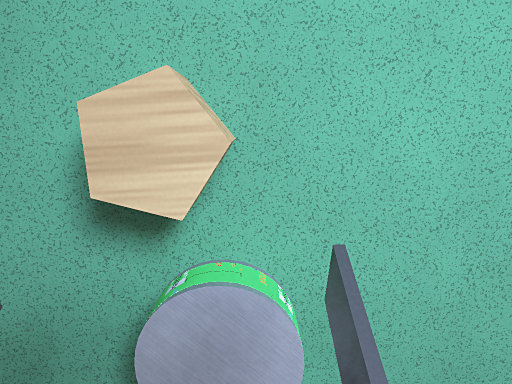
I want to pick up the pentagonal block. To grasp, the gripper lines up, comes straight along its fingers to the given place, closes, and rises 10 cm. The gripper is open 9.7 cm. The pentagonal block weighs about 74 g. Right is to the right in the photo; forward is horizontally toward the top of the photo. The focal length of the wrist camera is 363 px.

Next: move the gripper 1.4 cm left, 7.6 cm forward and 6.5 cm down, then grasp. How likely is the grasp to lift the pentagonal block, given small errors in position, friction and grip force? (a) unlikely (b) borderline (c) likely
a
